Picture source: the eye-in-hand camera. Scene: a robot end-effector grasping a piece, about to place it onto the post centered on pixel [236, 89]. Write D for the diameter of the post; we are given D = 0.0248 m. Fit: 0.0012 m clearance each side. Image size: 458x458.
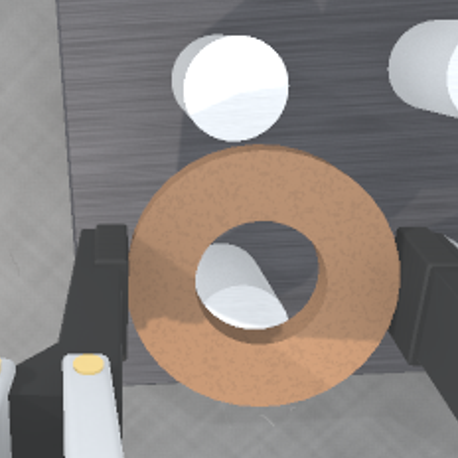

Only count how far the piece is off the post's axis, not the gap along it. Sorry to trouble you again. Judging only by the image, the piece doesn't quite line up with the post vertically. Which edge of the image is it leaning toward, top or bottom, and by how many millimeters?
Bottom, 38 mm
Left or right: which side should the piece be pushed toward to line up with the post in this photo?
left
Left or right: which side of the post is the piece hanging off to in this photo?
right
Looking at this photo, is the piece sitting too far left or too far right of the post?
It's sitting too far right.
